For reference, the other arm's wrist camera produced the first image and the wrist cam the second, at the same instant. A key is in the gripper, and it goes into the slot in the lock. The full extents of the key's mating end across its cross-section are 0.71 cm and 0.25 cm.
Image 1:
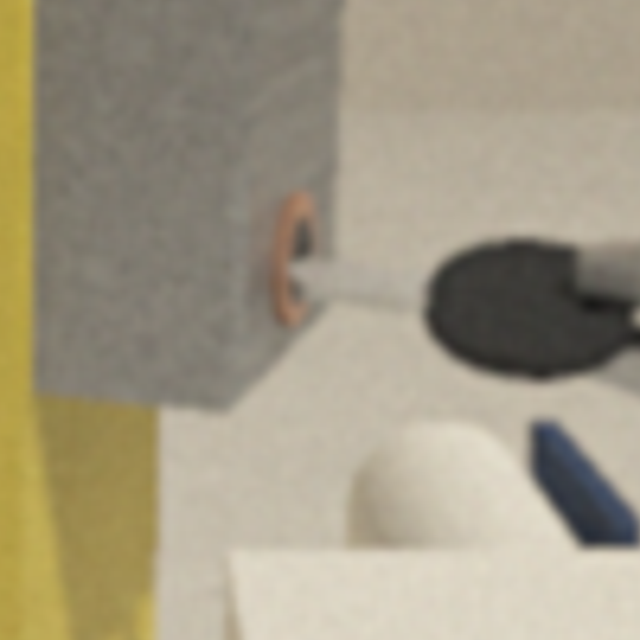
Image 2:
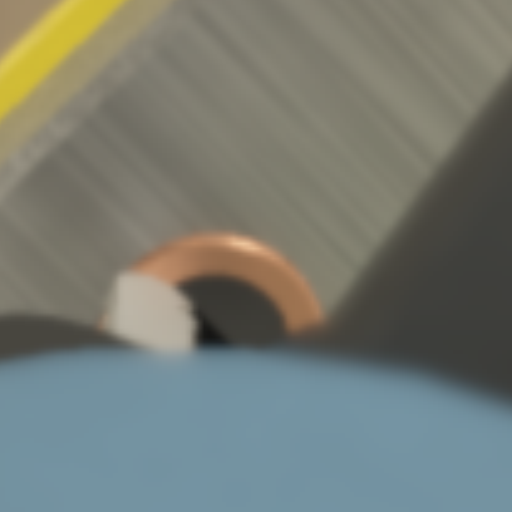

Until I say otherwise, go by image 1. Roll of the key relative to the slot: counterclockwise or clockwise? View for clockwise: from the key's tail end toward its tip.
counterclockwise
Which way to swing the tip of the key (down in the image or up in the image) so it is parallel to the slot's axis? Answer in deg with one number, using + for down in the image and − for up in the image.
2
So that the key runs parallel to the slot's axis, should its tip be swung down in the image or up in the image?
down
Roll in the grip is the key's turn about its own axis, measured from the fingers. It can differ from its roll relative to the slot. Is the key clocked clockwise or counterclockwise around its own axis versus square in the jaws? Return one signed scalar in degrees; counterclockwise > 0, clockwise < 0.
8
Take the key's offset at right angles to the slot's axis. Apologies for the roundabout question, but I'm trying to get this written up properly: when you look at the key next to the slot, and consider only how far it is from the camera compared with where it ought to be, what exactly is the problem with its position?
It's too close to the camera
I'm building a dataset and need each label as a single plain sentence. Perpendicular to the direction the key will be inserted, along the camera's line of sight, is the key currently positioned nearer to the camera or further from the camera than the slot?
It is positioned nearer to the camera.
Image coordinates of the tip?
(289, 273)
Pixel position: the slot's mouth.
(300, 260)
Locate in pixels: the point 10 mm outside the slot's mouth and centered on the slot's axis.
(371, 267)
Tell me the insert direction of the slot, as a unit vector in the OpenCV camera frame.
[-0.97, -0.08, 0.24]
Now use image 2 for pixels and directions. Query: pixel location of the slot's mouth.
(212, 348)
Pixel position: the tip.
(153, 293)
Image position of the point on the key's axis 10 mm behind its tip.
(152, 332)
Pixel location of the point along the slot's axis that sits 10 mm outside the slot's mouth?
(219, 388)
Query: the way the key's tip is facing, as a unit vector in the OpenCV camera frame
[0.00, -0.32, 0.95]
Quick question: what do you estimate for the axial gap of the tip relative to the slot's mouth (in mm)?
0 mm
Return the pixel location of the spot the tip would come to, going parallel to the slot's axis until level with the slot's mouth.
(153, 292)
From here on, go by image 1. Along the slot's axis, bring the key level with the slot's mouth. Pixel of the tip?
(287, 273)
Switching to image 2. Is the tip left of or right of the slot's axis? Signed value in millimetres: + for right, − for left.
-4
